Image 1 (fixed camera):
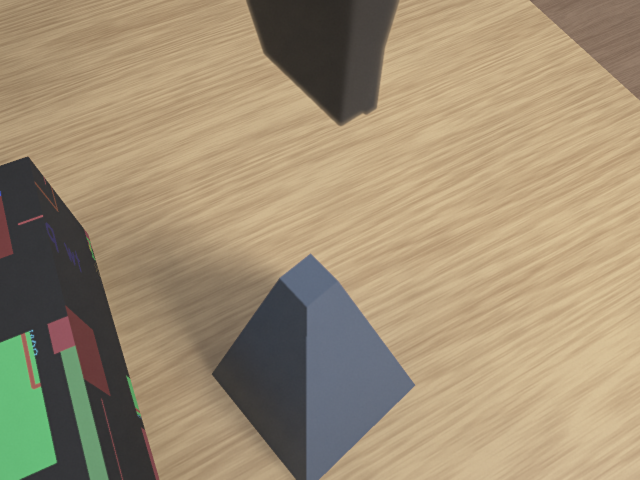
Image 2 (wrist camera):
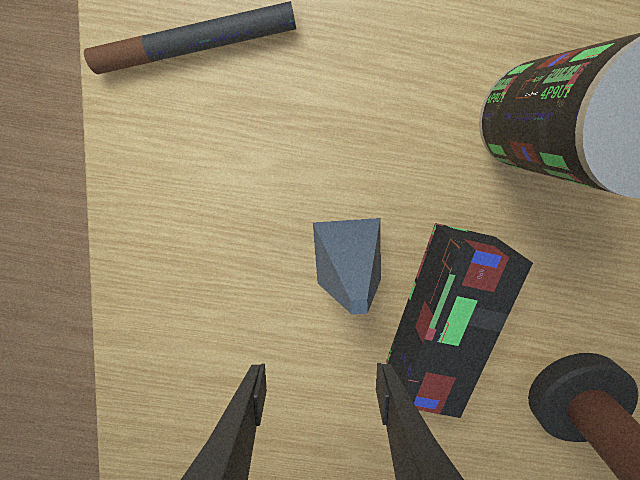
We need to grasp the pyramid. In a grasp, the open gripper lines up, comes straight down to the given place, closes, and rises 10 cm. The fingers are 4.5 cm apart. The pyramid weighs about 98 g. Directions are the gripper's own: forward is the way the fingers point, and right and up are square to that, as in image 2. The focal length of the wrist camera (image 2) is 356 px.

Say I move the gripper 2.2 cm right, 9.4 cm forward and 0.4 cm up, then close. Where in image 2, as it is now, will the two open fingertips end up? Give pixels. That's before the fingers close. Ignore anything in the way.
[320, 271] and [389, 271]

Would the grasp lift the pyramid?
Yes.
